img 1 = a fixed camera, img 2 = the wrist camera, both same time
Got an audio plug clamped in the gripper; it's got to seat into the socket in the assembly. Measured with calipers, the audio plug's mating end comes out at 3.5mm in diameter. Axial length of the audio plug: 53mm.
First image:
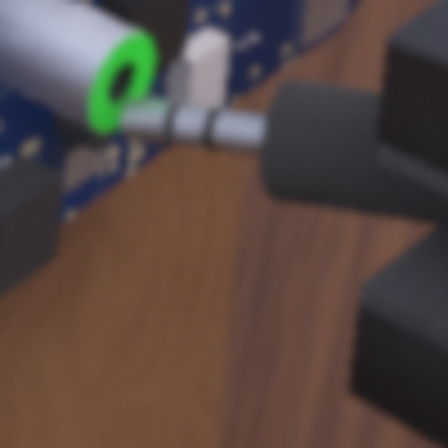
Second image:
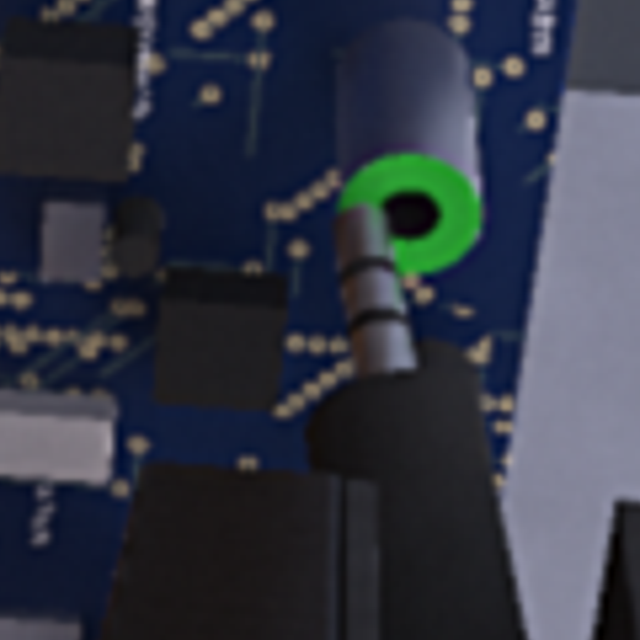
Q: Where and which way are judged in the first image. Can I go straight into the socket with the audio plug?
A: Not yet. Tilt the audio plug's tail end 16° down in the image and 6° towards the camera, pivoting on its leading end. Shift the audio plug 2.4 mm up in the image and 2.0 mm towards the camera. Then push it straight in.
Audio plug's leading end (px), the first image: (124, 116)
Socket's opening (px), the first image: (121, 82)
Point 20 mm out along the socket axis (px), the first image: (319, 179)
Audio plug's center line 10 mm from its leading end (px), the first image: (236, 132)
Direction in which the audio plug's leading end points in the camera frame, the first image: [-0.89, -0.10, 0.45]
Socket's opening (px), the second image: (409, 214)
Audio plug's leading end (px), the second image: (358, 216)
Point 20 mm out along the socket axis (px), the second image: (419, 452)
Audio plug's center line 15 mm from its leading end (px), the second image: (396, 438)
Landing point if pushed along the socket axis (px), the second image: (358, 211)
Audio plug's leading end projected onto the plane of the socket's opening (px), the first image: (119, 113)
